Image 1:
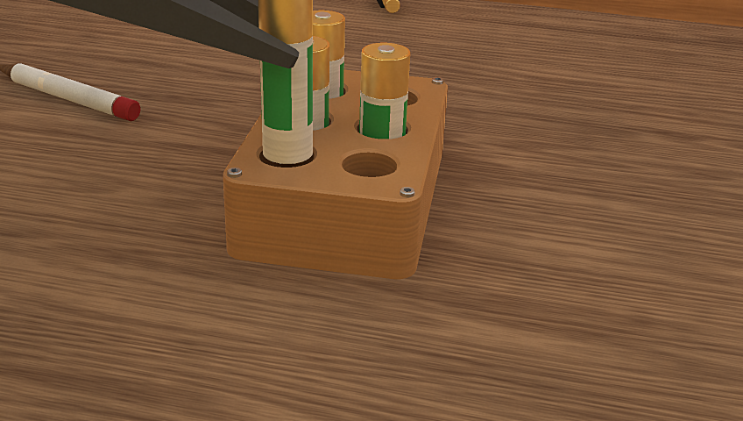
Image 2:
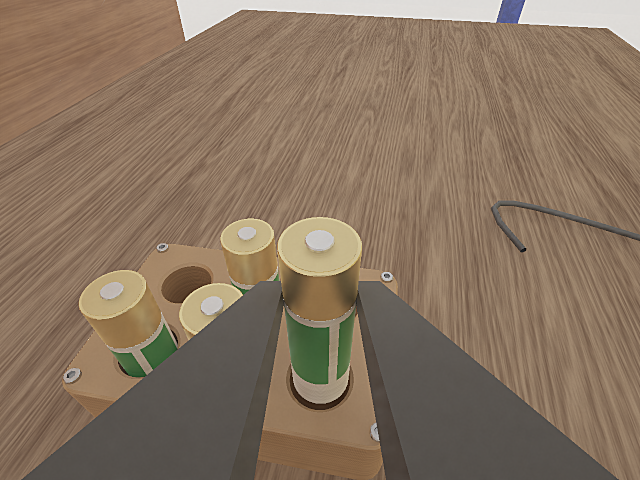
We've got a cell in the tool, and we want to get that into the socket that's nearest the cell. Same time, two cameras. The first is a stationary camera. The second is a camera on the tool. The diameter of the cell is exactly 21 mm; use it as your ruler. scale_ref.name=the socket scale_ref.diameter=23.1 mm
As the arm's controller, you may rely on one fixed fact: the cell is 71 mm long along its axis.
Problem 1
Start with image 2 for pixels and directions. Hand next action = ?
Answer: It's lined up and straight, so push it straight in.
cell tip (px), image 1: (287, 153)
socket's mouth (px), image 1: (286, 153)
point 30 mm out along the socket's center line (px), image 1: (286, 87)
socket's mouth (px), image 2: (319, 377)
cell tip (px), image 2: (320, 376)
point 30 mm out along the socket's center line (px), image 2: (319, 333)
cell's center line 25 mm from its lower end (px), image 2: (320, 340)
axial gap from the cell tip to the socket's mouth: 0 mm
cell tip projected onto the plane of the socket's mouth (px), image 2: (320, 376)
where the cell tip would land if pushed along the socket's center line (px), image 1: (287, 153)
